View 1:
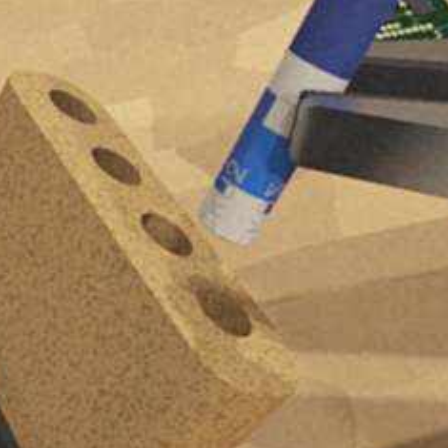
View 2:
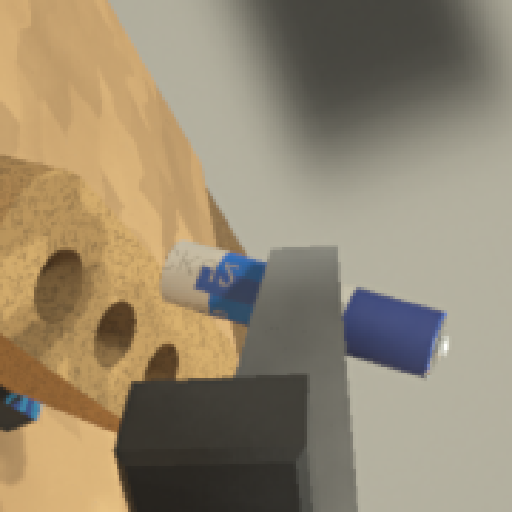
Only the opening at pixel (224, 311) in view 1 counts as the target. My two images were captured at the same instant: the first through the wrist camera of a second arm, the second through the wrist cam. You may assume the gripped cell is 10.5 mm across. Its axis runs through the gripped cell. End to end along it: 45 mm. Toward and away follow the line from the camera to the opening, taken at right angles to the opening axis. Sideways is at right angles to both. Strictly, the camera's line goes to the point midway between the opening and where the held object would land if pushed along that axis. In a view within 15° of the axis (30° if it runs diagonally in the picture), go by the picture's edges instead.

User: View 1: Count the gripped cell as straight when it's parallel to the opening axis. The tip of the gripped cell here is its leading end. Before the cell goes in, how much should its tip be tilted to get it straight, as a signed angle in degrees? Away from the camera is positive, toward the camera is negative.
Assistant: +2°
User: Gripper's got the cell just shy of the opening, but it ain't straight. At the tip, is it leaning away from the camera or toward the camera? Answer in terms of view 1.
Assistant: Toward
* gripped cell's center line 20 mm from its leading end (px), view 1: [285, 122]
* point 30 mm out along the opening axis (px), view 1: [334, 188]
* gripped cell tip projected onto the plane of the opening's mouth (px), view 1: [174, 288]
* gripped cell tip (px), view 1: [224, 228]
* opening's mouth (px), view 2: [59, 286]
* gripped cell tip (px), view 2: [173, 270]
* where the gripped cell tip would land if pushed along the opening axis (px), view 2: [101, 250]
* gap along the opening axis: 14.9 mm
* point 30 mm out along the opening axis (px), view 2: [216, 335]
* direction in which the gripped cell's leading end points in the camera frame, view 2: [-0.94, -0.27, 0.22]
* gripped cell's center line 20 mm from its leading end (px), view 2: [289, 303]
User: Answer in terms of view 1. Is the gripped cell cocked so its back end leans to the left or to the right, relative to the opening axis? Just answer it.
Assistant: left
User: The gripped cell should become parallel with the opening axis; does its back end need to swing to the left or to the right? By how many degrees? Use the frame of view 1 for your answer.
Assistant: 9 degrees right
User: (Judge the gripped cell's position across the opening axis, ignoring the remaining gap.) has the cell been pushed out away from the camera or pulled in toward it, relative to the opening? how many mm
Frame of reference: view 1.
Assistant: pulled in toward the camera, 5.8 mm
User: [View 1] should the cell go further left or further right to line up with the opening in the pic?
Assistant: further right
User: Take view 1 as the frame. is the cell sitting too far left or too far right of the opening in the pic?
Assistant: too far left
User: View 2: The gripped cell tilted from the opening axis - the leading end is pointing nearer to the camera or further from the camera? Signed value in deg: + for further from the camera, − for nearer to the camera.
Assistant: -9
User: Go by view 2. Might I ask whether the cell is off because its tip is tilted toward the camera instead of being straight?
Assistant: Yes
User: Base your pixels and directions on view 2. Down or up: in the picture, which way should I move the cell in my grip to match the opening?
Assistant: down
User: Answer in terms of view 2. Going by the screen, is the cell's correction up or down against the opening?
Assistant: The correction is down on the screen.
